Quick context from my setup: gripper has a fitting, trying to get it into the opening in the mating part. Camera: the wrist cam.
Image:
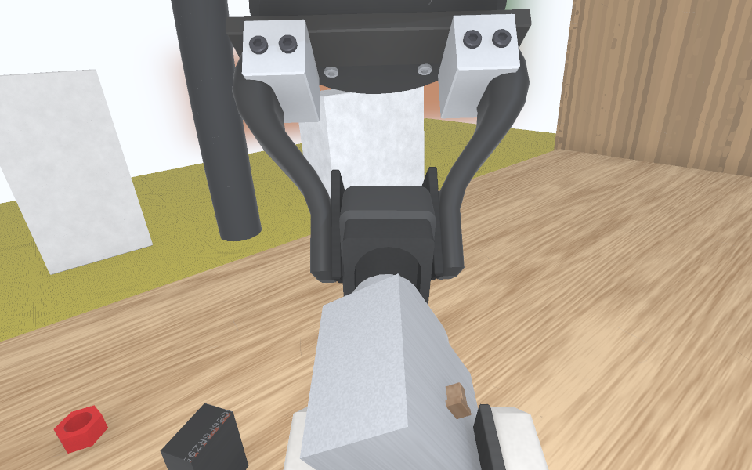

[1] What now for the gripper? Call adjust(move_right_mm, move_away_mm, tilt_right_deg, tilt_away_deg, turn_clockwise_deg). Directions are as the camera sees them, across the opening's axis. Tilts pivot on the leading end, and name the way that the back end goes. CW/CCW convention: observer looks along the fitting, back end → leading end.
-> adjust(-3.0, -0.7, 0, -2, 30)

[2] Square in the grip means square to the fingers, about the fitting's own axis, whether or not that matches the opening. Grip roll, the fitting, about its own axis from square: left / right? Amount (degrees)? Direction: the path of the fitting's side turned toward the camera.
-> left, 30 degrees
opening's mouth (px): [387, 297]
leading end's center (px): [400, 317]
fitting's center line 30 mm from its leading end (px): [408, 447]
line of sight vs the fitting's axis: 48 degrees
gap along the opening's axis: 6.2 mm
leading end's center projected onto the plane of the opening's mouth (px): [399, 299]
